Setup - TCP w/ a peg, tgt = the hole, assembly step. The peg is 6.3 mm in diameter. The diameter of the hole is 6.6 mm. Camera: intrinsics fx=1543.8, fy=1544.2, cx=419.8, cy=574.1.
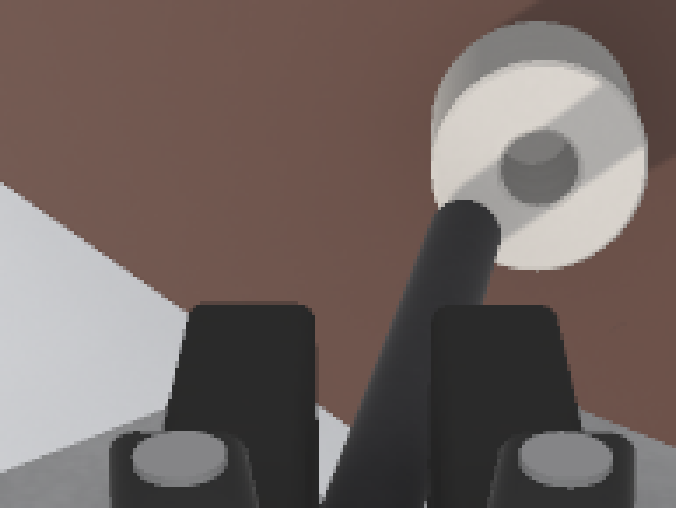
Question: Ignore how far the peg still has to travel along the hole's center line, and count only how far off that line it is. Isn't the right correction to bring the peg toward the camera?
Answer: Yes

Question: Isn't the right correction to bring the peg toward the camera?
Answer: Yes

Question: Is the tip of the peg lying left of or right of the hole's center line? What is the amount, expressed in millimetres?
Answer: Left, 6.9 mm

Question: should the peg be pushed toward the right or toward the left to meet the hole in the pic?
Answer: toward the right

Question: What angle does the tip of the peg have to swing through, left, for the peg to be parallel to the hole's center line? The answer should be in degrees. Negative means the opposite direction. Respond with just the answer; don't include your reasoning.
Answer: 8

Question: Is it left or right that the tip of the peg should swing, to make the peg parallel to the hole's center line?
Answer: Left

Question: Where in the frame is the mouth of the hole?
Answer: [539, 170]

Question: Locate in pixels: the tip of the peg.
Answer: [465, 234]

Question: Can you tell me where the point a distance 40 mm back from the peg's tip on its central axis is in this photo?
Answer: [383, 476]

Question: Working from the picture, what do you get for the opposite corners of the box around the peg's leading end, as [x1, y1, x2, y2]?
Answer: [429, 199, 501, 268]

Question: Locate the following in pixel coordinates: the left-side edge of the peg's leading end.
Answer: [429, 236]

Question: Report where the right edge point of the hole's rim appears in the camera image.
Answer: [578, 166]

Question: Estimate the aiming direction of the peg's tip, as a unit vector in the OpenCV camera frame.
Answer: [0.16, -0.57, 0.81]

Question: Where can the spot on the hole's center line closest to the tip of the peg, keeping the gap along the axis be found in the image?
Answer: [541, 181]

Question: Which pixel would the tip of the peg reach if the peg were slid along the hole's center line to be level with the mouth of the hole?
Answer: [464, 223]

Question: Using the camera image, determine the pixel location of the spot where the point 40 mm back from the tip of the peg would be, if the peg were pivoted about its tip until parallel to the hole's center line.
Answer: [474, 477]

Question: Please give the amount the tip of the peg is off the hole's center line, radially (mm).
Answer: 7.9 mm
